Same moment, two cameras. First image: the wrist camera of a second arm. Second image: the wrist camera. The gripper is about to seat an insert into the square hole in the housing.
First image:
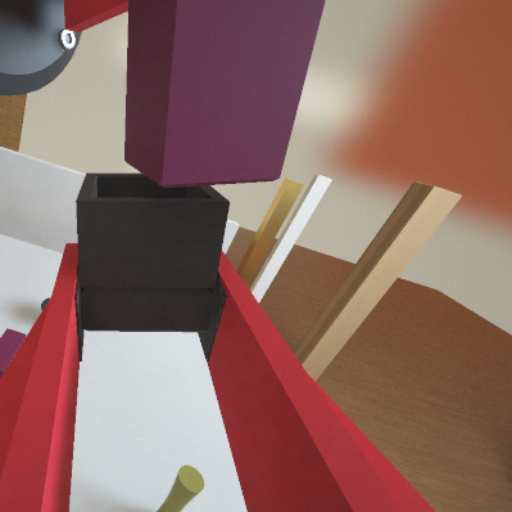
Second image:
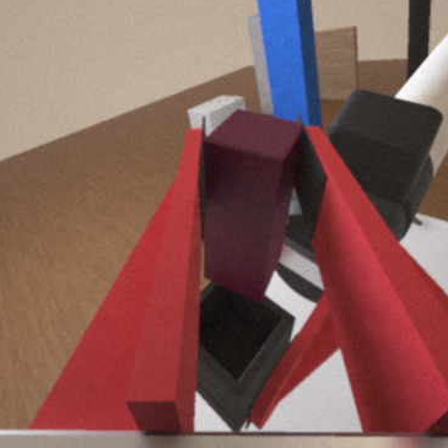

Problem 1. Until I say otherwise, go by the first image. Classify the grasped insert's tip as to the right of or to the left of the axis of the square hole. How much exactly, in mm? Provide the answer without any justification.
9 mm right
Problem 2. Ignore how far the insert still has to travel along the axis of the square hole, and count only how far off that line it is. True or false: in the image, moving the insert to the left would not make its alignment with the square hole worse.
True
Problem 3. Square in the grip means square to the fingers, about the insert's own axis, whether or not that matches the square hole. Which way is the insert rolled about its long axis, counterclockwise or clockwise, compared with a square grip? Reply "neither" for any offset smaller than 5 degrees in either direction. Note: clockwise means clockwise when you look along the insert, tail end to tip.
Clockwise
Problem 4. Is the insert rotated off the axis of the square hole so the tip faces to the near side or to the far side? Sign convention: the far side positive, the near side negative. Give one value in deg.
2.2
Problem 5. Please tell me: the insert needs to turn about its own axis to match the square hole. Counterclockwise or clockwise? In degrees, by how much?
14.1 degrees clockwise
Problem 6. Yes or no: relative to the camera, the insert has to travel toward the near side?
No
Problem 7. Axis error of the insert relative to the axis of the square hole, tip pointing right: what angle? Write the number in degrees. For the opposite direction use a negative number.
-0.4
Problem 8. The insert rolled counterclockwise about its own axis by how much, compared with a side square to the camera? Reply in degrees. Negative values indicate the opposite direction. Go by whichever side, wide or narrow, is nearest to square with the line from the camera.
27.6
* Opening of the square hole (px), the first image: (145, 184)
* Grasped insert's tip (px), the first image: (193, 171)
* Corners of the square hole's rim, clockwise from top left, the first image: (97, 175), (186, 175), (209, 197), (92, 197)
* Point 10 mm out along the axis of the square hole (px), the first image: (148, 134)
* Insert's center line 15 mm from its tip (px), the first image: (206, 67)
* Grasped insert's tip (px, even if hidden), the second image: (243, 268)
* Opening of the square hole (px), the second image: (231, 321)
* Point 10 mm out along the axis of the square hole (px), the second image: (232, 303)
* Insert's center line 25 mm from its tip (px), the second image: (248, 212)
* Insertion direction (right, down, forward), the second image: [0.02, 0.82, 0.57]
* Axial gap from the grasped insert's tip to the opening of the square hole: 5 mm
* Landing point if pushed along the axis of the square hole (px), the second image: (242, 277)
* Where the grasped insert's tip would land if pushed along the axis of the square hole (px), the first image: (189, 201)
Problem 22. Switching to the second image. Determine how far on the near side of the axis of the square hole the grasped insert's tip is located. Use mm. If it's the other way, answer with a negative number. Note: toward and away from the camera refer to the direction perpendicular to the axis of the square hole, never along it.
-15
